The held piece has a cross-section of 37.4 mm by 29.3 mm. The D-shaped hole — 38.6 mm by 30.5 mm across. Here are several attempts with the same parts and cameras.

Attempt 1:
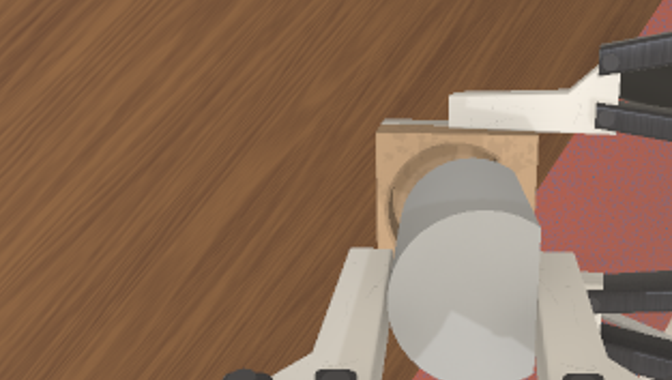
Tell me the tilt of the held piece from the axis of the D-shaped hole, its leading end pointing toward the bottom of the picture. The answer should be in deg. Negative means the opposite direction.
0

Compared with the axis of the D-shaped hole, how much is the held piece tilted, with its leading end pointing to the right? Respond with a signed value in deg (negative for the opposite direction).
-1

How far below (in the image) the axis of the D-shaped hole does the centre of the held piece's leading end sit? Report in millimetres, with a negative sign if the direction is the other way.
-0.4

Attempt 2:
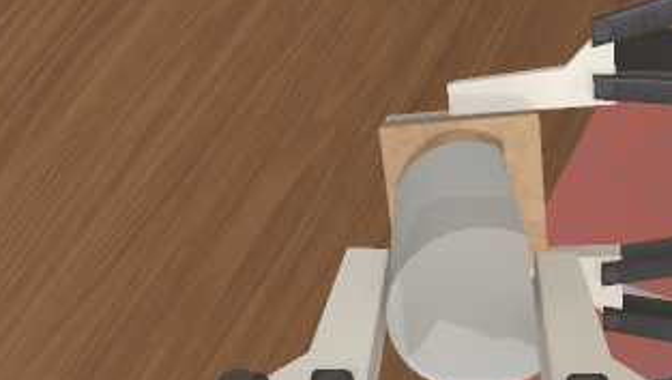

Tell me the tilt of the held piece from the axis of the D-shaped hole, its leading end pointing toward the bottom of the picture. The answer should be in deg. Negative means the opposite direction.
-9

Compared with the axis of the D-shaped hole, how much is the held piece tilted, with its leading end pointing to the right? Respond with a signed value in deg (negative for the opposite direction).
-3

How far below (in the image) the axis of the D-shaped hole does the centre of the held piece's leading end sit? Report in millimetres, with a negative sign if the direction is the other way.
-2.3

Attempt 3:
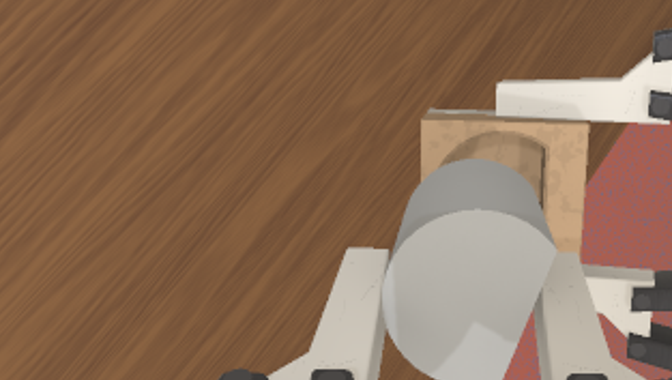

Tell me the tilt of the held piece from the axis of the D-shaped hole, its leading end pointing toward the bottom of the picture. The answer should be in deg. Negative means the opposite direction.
-1

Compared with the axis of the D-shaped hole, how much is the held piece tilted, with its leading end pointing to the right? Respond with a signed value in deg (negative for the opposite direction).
-2

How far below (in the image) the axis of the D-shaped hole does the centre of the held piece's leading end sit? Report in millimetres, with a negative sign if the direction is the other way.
4.0

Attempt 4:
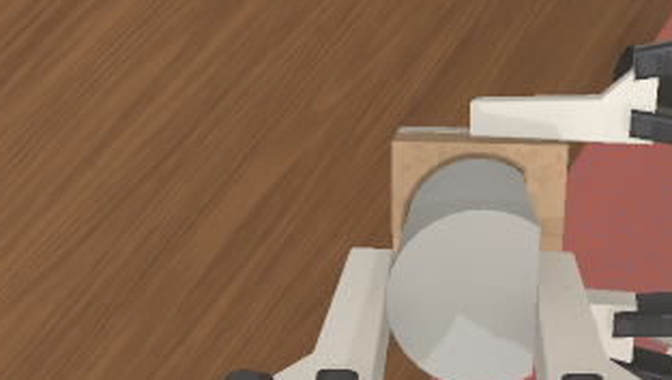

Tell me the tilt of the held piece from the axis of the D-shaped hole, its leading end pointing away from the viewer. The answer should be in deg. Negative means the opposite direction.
0

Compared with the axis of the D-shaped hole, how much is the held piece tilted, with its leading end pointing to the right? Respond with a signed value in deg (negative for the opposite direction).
0

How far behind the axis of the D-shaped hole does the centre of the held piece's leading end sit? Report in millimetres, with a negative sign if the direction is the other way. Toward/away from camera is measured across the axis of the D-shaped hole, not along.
0.0

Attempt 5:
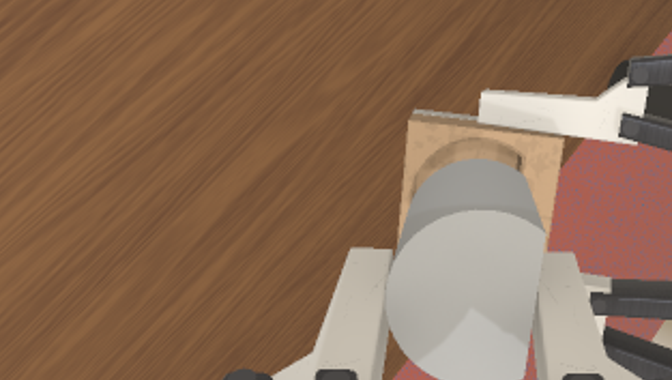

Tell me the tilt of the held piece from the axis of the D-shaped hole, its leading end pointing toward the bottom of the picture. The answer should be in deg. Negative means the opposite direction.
0

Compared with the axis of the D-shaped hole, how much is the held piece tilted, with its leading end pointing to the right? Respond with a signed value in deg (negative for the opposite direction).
0

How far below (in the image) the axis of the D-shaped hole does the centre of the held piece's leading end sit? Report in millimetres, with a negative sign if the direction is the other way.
0.0

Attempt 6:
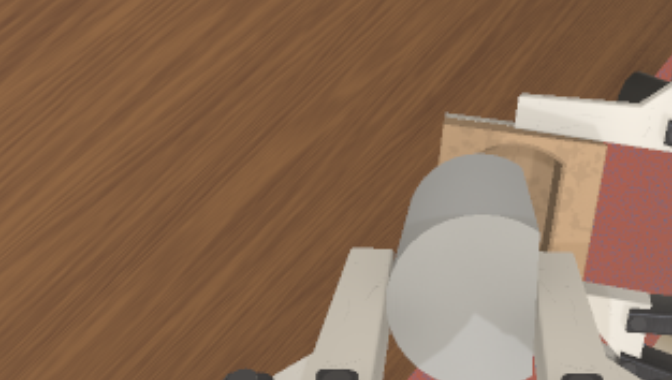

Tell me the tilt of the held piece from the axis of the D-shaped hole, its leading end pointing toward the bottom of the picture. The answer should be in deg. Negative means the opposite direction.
-3

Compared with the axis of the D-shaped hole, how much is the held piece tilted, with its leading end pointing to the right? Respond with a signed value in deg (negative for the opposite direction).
0

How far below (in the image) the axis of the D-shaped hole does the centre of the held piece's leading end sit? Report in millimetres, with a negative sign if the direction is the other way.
-0.9

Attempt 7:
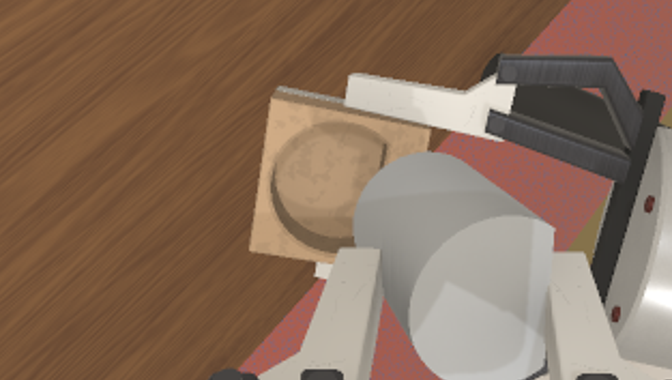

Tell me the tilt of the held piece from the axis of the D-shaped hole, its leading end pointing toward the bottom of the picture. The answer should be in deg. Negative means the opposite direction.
-2

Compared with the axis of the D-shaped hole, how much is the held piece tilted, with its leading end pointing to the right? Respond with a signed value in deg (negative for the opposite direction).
-11

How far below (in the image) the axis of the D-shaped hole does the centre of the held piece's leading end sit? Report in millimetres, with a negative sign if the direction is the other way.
2.0

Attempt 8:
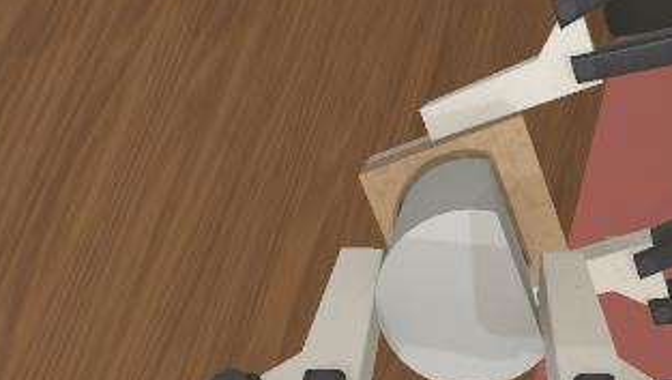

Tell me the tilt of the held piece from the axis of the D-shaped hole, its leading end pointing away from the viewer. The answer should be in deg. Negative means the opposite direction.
0

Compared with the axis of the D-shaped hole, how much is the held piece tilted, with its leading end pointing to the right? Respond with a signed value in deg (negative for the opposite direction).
0

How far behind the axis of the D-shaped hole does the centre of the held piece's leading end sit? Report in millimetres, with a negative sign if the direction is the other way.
0.6
